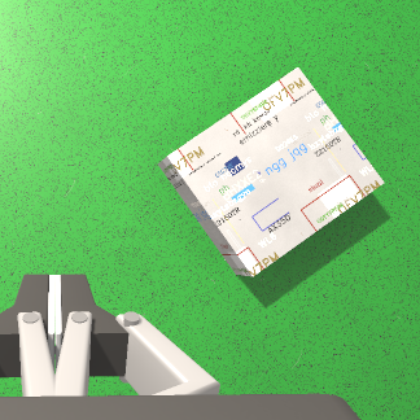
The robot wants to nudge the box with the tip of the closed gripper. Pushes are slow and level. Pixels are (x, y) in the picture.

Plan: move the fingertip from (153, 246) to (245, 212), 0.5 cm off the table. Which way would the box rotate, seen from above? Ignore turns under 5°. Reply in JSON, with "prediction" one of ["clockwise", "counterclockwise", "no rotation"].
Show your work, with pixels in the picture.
In the picture, it goes mostly right.
The center of mass is at (266, 173). Projected to the push's height, it's at (260, 175).
The push's line passes below the center of mass.
Pushing right, below the center of mass, turns it counterclockwise.
Answer: {"prediction": "counterclockwise"}
